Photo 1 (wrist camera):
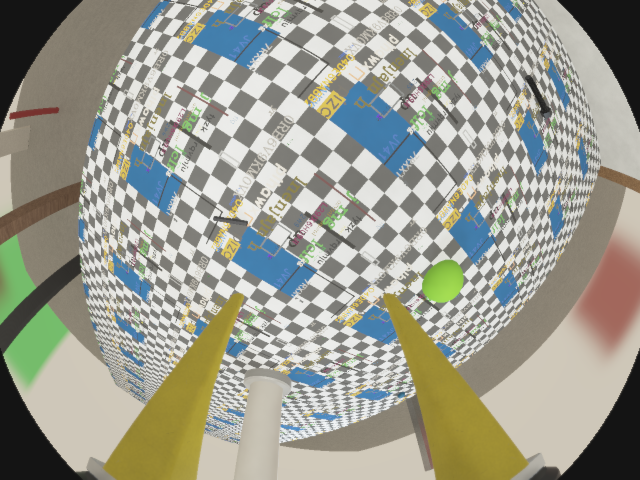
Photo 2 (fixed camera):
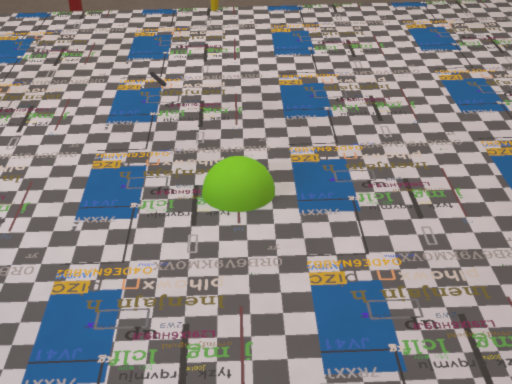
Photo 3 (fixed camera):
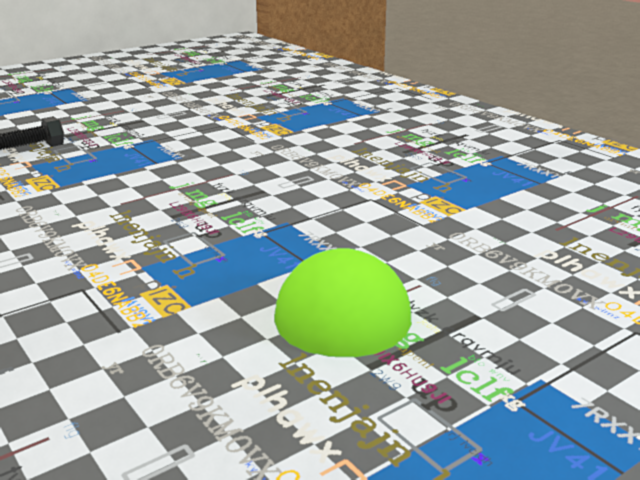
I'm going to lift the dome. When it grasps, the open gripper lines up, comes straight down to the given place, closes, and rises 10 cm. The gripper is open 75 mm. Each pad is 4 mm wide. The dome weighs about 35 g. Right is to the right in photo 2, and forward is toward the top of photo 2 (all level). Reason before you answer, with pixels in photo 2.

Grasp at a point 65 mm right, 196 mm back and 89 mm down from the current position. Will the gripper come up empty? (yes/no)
Open fingertips: (231, 166) and (290, 202)
Their height above the table: 20 mm
Way in: a finger hits the dome at (230, 158).
Answer: yes
